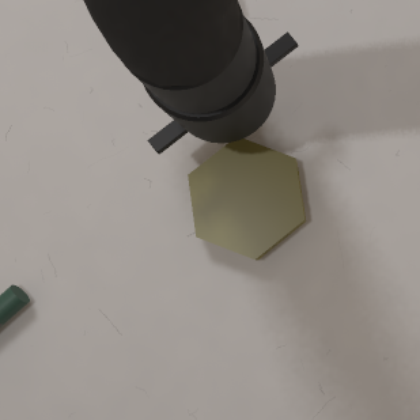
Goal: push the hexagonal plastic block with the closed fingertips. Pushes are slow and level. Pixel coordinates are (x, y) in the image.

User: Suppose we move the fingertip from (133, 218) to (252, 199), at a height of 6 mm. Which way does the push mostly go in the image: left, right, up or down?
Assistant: right

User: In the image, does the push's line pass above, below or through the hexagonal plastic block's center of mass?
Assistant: Through it

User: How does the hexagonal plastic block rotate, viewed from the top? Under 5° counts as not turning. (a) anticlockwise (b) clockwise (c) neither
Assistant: c
